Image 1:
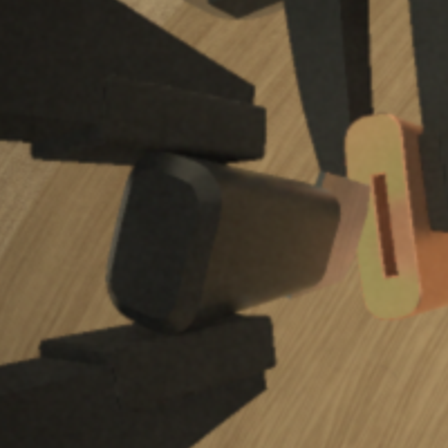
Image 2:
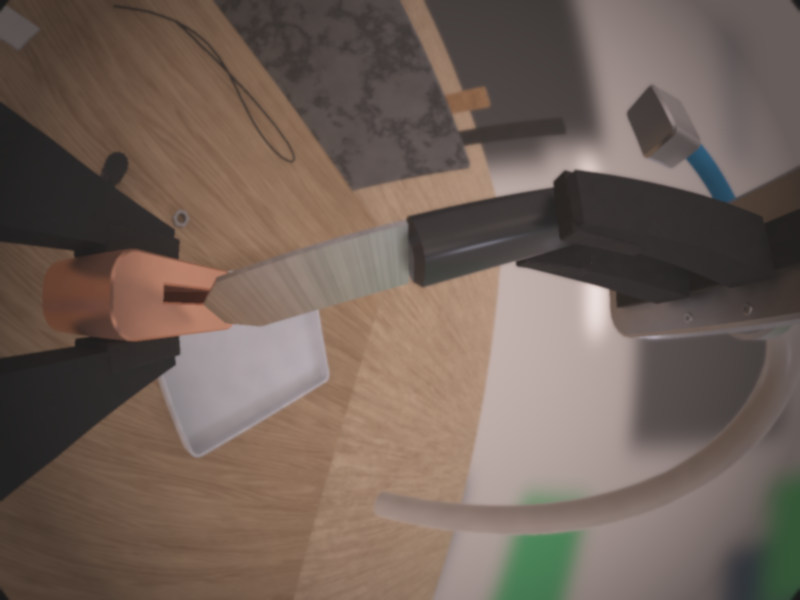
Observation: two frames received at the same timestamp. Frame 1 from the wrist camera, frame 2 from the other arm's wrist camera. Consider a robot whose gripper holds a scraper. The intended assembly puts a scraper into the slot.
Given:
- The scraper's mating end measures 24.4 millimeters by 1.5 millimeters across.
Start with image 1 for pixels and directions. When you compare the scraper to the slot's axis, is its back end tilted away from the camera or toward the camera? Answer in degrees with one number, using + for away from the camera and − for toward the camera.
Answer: -16

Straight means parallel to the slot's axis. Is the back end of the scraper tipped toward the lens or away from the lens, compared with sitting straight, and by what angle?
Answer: Toward the lens, 16°

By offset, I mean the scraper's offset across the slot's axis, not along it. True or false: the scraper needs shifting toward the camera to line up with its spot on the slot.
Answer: True

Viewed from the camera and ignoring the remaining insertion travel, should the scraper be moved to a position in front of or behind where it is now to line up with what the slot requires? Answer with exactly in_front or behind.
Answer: in_front

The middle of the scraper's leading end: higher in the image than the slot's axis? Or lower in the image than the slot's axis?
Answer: Lower

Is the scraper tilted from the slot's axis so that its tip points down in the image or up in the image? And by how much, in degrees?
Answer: 0 deg

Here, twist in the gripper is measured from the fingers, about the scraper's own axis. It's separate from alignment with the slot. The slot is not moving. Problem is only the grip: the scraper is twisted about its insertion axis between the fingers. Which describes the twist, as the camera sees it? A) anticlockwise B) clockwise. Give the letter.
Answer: B

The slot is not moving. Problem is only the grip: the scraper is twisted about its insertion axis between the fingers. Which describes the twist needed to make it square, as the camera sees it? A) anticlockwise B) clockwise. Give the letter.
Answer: A

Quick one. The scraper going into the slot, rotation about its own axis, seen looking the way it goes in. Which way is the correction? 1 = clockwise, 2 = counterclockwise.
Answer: 2

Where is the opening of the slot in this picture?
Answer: (383, 225)

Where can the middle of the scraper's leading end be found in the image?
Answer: (360, 232)

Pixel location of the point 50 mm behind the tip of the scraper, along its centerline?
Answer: (305, 235)

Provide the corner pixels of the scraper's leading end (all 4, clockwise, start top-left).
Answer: (365, 211), (367, 212), (355, 253), (353, 252)

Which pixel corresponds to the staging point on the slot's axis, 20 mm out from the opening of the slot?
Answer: (347, 224)

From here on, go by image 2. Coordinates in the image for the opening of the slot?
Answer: (196, 295)

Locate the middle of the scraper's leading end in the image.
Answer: (214, 313)

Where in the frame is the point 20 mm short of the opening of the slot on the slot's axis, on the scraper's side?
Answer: (263, 295)

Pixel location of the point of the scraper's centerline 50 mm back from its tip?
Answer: (402, 256)

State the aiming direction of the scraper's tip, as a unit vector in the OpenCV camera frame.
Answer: [-0.95, 0.28, -0.11]

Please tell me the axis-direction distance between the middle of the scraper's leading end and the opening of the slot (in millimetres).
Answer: 5.3 mm

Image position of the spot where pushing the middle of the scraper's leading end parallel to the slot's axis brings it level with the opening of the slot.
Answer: (198, 313)

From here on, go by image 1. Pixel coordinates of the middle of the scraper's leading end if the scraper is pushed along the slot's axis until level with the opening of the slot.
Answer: (369, 232)
